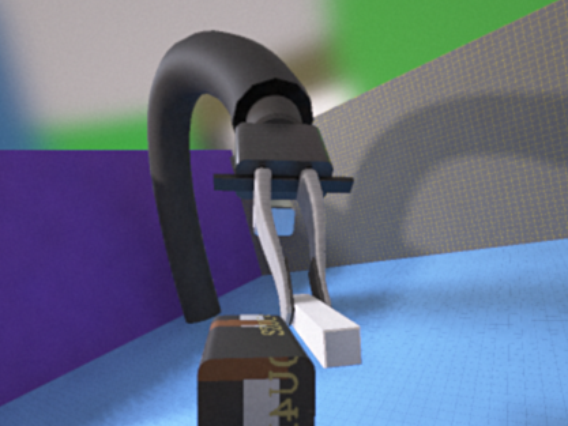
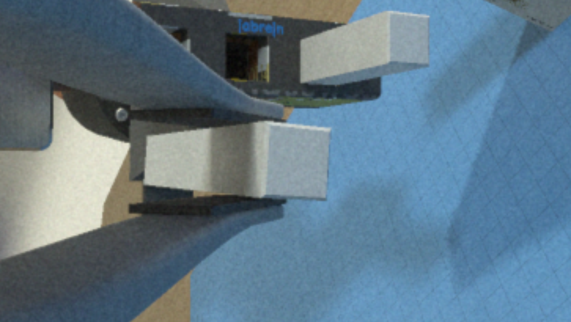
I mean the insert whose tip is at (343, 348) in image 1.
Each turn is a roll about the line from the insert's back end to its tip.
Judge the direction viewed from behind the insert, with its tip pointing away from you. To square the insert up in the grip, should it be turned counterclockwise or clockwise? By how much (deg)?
Counterclockwise, 4.1 degrees

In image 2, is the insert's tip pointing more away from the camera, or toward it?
Away
